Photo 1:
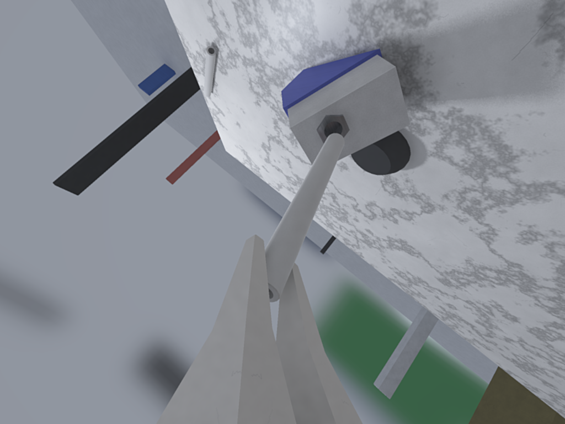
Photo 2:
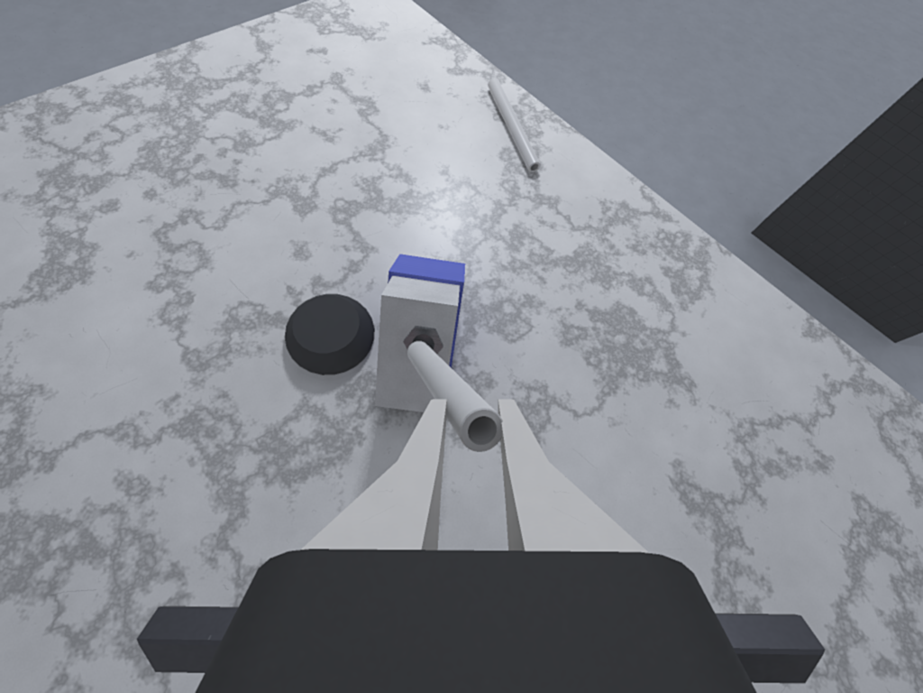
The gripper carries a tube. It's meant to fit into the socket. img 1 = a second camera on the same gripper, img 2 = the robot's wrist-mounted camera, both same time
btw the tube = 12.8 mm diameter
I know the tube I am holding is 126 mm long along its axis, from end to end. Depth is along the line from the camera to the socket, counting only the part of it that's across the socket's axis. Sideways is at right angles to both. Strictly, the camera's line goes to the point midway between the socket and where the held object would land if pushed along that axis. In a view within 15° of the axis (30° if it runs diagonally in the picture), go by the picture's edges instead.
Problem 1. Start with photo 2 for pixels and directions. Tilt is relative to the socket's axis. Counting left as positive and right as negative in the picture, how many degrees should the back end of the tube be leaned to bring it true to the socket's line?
10°

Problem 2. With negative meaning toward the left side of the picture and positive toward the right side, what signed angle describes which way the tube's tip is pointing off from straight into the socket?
-10°

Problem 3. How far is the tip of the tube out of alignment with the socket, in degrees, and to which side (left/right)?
10 degrees, left

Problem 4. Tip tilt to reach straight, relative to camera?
20° toward the camera.

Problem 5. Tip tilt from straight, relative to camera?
20° away from the camera.

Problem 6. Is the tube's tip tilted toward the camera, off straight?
No.

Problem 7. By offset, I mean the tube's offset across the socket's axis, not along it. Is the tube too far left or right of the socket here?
left

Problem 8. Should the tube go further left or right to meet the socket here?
right

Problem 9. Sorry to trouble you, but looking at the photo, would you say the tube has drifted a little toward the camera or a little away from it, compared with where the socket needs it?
toward

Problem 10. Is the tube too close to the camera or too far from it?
Too close
